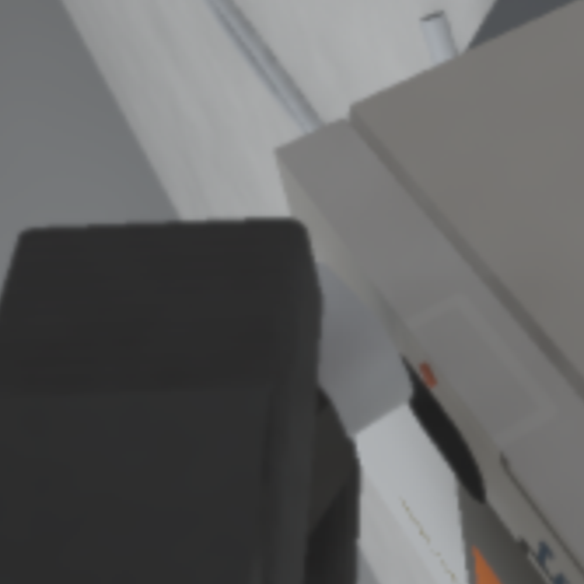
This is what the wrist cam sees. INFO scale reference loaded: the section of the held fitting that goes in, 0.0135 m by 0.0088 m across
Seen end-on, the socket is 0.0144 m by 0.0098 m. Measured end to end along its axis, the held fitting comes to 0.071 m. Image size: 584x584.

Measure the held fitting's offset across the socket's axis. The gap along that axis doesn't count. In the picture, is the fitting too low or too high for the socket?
It's too high in the picture.
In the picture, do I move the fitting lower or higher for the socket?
Move it lower in the picture.
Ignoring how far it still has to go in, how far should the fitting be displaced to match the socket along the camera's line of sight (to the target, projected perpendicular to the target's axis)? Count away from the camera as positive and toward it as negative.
+8.0 mm
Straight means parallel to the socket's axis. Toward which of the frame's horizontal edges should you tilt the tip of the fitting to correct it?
Toward the bottom edge
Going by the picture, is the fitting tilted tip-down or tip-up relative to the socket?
tip-up
